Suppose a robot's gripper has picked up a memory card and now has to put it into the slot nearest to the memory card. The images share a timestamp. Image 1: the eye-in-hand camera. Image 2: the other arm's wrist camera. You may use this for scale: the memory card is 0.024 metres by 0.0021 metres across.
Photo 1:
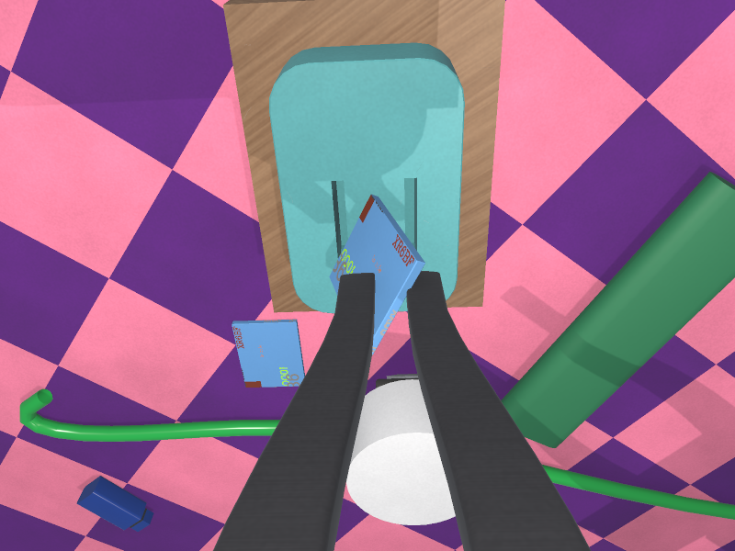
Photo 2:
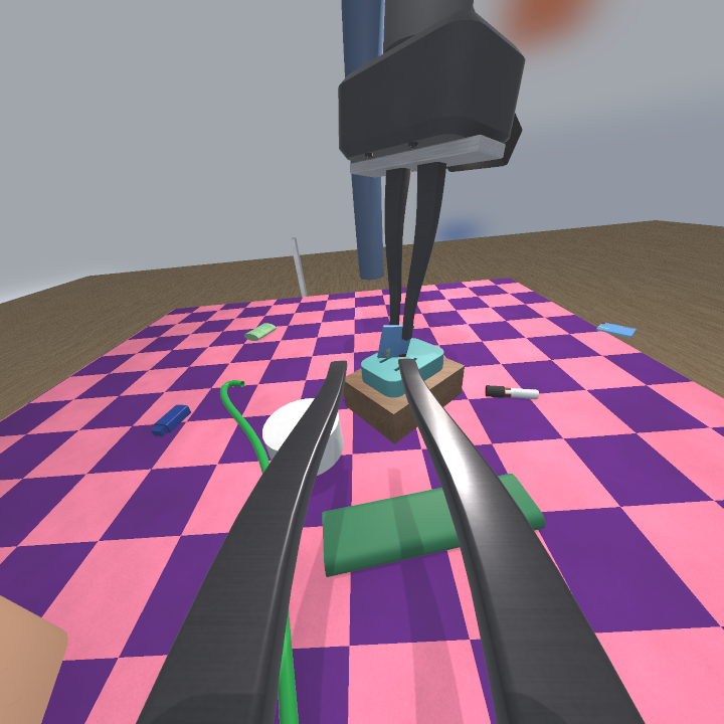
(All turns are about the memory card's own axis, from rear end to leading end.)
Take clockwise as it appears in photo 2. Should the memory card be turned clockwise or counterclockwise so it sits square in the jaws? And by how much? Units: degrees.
29.8° counterclockwise
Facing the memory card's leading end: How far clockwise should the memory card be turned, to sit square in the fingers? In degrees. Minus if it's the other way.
+29.8
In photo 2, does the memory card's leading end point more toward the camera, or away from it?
away
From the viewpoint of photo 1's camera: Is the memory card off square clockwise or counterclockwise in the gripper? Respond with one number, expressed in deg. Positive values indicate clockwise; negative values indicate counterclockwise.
+29.8
